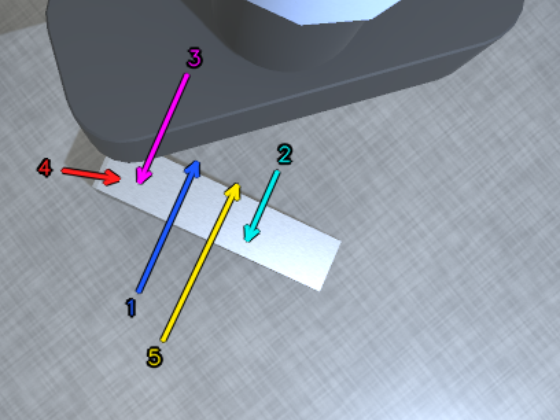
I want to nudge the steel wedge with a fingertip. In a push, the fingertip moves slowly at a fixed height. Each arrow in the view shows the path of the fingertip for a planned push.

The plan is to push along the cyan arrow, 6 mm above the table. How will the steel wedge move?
It slides, and turns clockwise by about 25° (seen from above).
